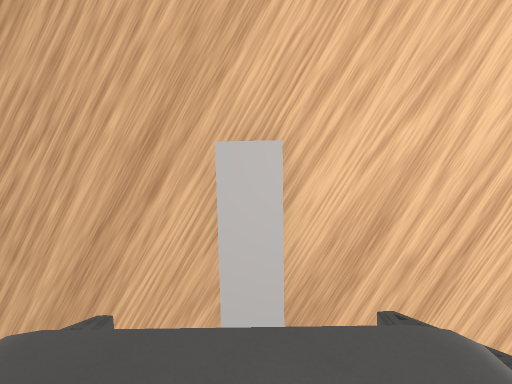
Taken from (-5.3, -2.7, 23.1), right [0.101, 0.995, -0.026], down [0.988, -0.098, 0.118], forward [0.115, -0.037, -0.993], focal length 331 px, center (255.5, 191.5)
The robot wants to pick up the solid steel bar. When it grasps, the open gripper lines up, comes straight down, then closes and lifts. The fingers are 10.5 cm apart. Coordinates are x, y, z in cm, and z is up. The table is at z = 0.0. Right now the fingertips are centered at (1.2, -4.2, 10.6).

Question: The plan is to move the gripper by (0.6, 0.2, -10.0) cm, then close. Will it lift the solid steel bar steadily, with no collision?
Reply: Yes.

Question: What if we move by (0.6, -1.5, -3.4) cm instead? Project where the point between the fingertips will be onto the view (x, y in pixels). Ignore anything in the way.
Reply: (219, 299)

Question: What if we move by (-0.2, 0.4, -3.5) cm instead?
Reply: (254, 280)

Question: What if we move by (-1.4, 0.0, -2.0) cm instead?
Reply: (243, 268)

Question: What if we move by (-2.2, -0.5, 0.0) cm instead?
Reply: (226, 268)

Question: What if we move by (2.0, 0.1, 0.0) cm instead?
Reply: (251, 365)

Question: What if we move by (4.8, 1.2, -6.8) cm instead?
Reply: (278, 336)
